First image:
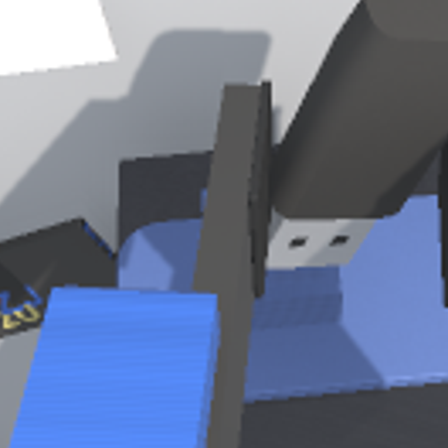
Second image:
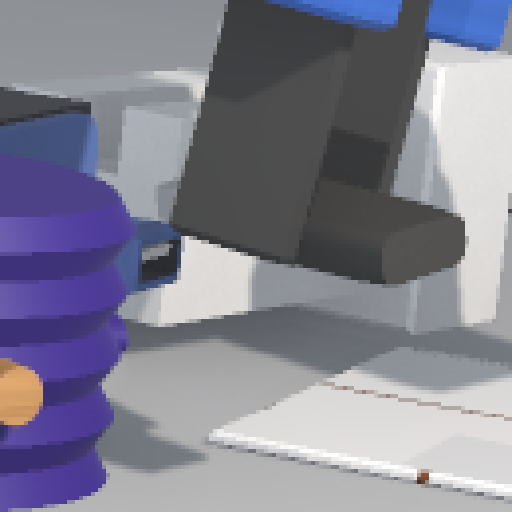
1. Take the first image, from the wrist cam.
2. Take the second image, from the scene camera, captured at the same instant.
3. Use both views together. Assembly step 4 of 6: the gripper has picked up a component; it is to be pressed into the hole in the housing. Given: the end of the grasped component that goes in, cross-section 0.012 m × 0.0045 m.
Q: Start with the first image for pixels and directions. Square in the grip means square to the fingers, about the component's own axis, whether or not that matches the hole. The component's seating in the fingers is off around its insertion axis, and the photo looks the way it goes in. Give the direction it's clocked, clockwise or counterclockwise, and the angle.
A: counterclockwise, 19°
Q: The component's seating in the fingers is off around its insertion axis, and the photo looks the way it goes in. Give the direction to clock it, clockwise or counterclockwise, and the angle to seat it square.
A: clockwise, 19°
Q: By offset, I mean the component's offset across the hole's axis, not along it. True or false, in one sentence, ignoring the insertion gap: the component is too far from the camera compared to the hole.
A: False, it is not too far from the camera.
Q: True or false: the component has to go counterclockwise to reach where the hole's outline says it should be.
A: False.
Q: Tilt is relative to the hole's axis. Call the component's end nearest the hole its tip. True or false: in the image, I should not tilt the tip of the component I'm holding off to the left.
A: True
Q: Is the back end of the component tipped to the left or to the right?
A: right
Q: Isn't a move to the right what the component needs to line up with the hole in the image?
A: No
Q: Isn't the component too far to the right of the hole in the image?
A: Yes
